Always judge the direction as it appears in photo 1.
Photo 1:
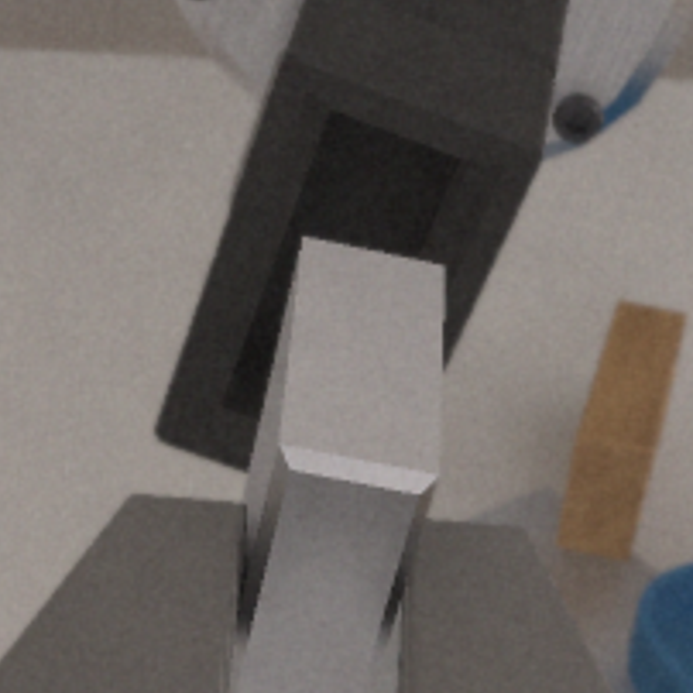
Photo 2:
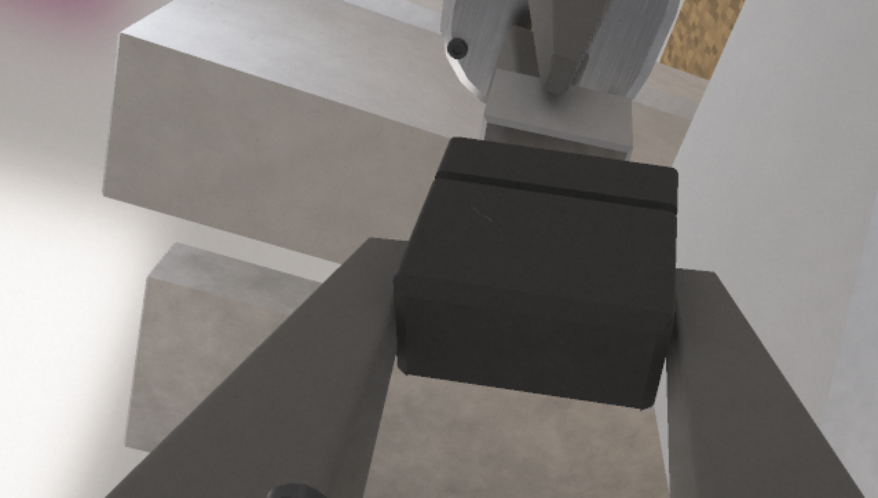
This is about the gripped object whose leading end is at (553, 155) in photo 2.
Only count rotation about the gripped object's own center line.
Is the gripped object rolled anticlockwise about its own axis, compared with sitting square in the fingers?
No
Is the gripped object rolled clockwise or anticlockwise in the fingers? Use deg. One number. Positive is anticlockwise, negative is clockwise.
-8
